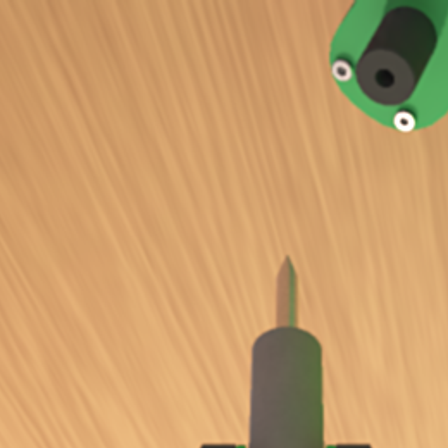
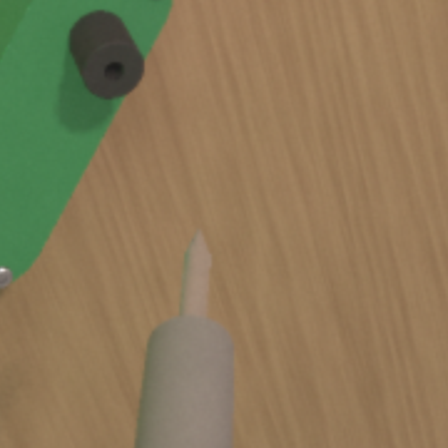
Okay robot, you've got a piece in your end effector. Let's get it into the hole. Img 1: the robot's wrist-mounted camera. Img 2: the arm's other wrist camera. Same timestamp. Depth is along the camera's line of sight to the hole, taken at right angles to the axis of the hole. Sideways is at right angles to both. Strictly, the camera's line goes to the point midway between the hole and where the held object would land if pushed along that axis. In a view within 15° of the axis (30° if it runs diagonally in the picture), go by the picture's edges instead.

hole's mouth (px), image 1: x=384, y=78
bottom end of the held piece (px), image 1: x=287, y=256
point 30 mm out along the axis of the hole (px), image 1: x=330, y=177
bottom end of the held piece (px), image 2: x=198, y=230
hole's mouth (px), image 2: x=114, y=71
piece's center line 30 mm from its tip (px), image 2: x=185, y=412
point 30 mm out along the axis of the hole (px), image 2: x=158, y=158
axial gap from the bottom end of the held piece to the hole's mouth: 49.9 mm
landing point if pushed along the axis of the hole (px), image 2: x=116, y=67
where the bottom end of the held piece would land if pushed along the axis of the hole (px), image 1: x=382, y=81

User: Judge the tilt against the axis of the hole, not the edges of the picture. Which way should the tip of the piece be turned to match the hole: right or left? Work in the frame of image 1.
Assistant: Right

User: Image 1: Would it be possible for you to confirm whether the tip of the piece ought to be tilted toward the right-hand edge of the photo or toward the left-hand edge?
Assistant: It ought to be tilted toward the right-hand edge.

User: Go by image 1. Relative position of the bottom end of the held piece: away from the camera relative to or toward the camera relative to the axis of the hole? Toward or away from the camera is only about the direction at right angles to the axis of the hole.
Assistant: away

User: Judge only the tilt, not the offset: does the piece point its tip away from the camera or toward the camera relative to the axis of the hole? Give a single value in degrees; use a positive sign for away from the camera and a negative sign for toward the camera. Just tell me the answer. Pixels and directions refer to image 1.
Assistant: +9

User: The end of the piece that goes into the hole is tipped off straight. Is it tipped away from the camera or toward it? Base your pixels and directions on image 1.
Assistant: away
